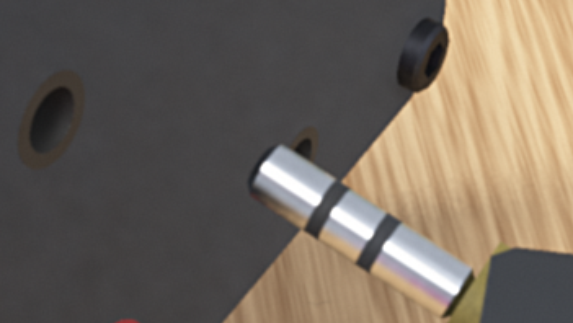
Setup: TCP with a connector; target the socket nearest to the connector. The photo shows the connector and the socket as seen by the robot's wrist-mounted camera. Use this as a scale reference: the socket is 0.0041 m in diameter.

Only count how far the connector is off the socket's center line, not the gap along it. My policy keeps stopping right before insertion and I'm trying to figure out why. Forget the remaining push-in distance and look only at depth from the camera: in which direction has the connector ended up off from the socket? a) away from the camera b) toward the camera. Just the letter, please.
a
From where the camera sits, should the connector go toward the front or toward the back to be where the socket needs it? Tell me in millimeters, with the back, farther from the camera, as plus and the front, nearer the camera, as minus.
-3.2 mm
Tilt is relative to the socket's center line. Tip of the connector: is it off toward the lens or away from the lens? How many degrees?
Toward the lens, 13°
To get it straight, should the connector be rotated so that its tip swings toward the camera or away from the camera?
Away from the camera
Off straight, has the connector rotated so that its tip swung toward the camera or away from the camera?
Toward the camera
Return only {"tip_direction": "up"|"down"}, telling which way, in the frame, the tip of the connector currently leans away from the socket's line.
{"tip_direction": "up"}
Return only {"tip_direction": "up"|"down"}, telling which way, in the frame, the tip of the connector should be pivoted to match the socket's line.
{"tip_direction": "down"}
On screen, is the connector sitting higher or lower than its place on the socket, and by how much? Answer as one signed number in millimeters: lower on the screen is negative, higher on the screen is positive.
+2.7 mm
